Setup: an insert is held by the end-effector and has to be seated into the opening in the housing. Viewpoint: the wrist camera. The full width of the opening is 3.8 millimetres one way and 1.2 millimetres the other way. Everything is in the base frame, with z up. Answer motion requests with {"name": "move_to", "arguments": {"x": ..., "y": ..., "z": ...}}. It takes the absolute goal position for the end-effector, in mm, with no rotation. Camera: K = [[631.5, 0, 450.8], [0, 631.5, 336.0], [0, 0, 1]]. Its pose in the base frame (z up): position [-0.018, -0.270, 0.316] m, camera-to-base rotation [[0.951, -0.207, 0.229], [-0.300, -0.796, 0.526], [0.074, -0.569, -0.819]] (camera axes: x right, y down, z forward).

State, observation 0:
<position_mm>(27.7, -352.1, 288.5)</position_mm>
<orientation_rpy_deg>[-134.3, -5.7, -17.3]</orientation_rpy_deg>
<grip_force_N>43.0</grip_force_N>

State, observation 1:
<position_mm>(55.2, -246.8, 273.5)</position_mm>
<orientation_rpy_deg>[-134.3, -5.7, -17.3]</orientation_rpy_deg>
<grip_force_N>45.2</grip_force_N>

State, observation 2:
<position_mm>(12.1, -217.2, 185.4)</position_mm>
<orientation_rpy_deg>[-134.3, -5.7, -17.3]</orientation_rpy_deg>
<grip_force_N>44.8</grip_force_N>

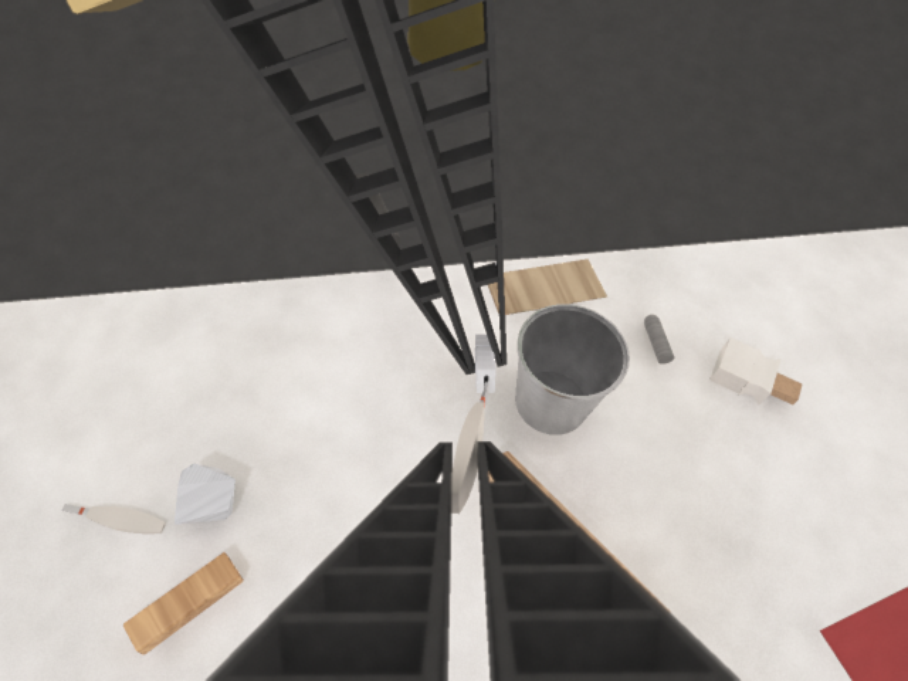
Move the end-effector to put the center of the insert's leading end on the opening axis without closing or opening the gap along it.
{"name": "move_to", "arguments": {"x": 12.0, "y": -217.7, "z": 184.5}}

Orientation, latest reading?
[-134.3, -5.7, -17.3]

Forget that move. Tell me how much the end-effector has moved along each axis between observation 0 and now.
(-15.6, 134.9, -103.1)

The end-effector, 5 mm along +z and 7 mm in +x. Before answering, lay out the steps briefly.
Now at (12.1, -217.2, 185.4)
Move by (7.0, 0.0, 5.0)
x: 12.1 + 7.0 = 19.1
y: -217.2 + 0.0 = -217.2
z: 185.4 + 5.0 = 190.4
Answer: {"name": "move_to", "arguments": {"x": 19.1, "y": -217.2, "z": 190.4}}
